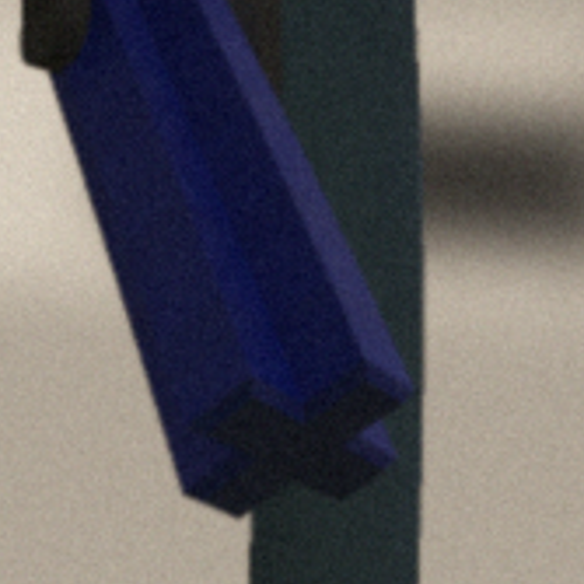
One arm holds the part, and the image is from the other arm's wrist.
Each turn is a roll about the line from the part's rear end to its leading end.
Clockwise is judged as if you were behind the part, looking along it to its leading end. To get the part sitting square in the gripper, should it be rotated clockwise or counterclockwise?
Clockwise
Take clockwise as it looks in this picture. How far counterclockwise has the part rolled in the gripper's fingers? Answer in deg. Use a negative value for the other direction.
-16
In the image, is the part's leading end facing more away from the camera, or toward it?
Toward
